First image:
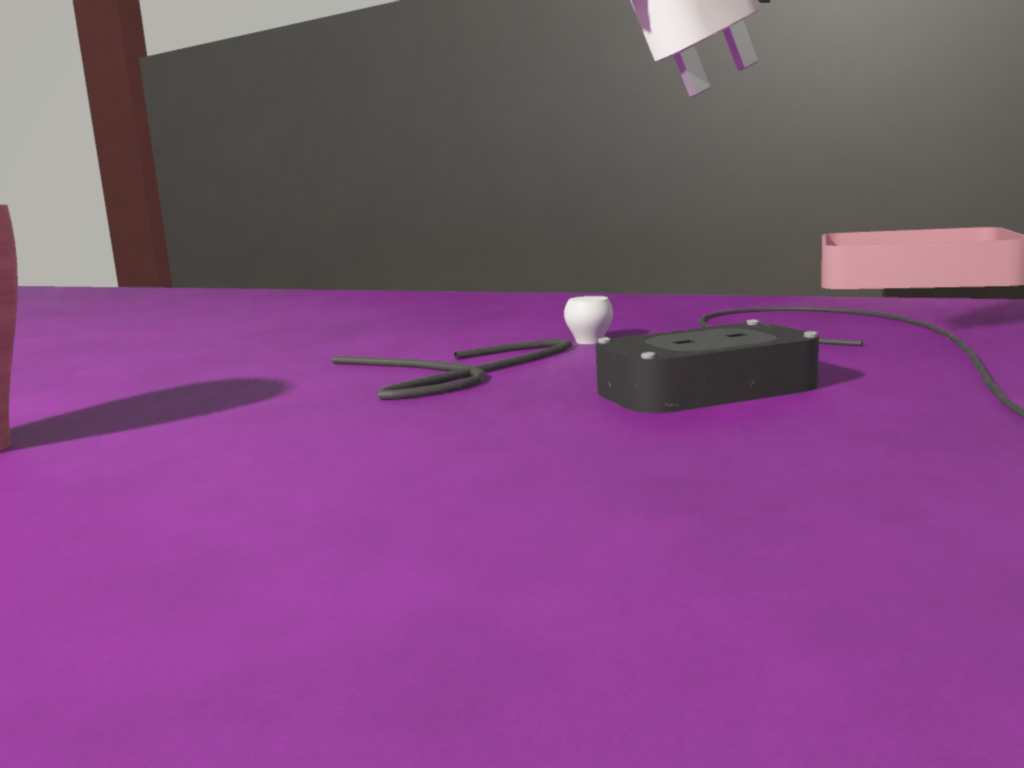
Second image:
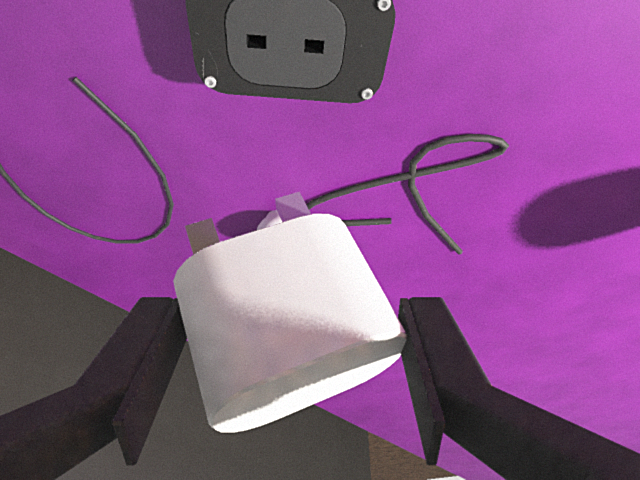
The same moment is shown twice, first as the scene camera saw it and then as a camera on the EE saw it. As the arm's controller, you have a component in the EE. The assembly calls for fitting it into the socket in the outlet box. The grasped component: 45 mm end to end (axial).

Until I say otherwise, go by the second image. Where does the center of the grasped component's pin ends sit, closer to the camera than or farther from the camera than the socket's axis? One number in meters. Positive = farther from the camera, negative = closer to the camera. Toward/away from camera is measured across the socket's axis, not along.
-0.0017
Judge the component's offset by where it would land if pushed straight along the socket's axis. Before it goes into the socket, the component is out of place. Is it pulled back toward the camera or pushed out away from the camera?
Pulled back
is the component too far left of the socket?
yes
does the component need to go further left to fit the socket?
no
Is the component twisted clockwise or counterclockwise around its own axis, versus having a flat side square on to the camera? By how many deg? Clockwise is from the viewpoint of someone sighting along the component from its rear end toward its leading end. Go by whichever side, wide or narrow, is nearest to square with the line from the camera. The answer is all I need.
6.6° clockwise
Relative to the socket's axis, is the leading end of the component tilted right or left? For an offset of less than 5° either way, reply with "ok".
left
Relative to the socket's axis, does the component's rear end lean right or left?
right
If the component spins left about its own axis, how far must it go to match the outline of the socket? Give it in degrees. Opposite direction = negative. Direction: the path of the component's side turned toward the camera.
-4.8
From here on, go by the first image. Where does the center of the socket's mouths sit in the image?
(710, 338)
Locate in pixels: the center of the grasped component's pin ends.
(724, 79)
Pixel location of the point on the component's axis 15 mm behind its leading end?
(708, 37)
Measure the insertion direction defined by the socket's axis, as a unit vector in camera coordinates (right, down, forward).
[0.06, 0.97, 0.22]
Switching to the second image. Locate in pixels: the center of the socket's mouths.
(285, 44)
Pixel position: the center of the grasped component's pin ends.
(244, 212)
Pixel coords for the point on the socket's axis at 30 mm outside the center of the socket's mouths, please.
(280, 87)
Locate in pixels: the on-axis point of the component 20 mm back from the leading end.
(271, 278)
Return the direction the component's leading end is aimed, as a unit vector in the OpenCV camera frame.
[-0.38, -0.75, 0.53]
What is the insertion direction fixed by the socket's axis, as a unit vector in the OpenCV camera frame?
[0.00, -0.77, 0.63]
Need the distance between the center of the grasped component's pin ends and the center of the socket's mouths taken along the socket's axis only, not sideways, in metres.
0.0903
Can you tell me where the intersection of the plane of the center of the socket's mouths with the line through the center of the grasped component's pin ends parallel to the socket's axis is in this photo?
(271, 36)
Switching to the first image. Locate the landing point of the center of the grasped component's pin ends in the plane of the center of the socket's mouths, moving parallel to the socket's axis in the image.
(726, 337)
